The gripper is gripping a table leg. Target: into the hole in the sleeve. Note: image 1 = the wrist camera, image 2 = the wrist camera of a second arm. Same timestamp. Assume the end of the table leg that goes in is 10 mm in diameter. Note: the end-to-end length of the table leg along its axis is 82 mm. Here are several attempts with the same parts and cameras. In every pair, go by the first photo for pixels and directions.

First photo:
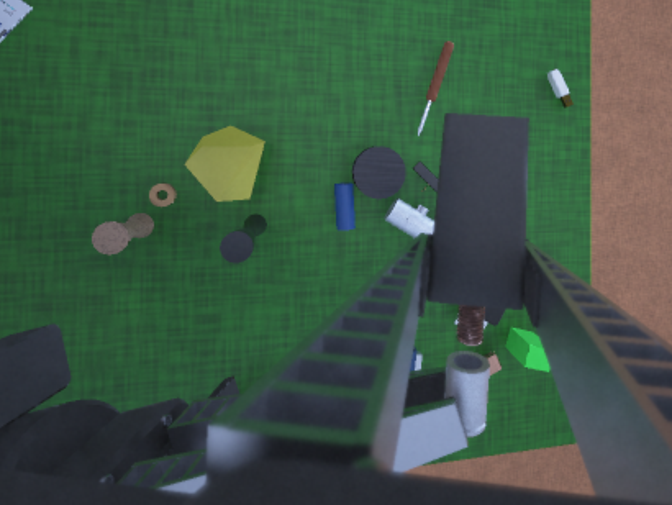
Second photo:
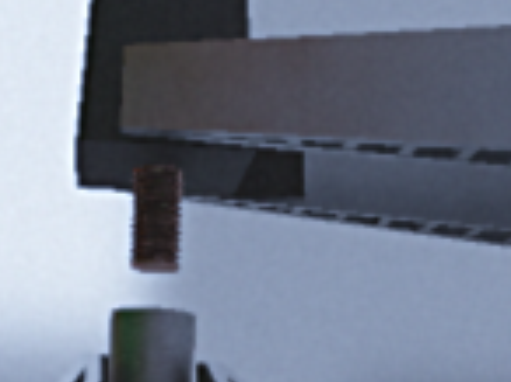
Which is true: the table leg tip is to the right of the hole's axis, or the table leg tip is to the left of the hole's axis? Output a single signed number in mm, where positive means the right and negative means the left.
0.0
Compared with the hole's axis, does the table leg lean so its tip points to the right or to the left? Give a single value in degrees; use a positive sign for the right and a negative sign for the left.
0
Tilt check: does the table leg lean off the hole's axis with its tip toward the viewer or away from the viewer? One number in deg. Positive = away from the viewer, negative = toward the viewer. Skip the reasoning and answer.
0
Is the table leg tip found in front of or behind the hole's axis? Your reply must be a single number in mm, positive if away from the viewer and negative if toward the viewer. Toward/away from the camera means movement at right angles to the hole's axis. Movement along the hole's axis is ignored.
0.0
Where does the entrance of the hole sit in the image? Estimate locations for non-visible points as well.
(468, 361)
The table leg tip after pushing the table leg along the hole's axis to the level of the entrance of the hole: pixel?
(468, 361)

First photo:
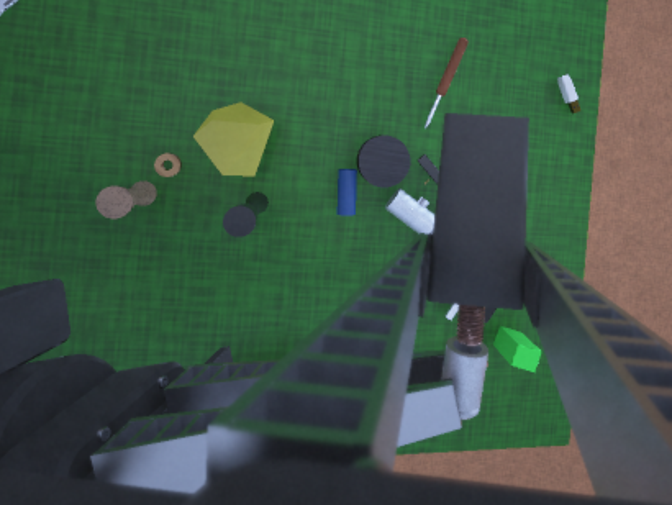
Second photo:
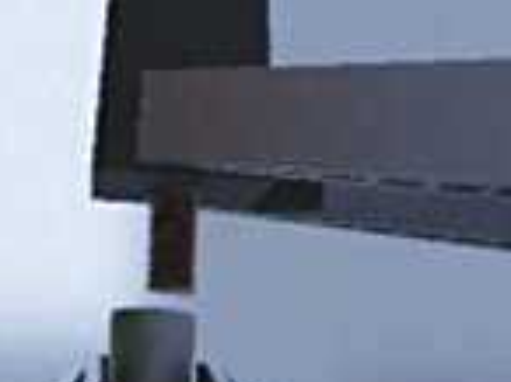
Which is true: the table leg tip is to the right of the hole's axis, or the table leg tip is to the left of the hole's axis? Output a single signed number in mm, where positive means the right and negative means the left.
0.4
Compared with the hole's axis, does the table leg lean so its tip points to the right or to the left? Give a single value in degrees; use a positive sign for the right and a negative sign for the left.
5
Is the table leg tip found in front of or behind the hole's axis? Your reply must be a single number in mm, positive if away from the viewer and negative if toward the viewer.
-3.1
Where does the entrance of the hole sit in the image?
(467, 346)
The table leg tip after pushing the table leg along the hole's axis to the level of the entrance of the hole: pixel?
(467, 350)
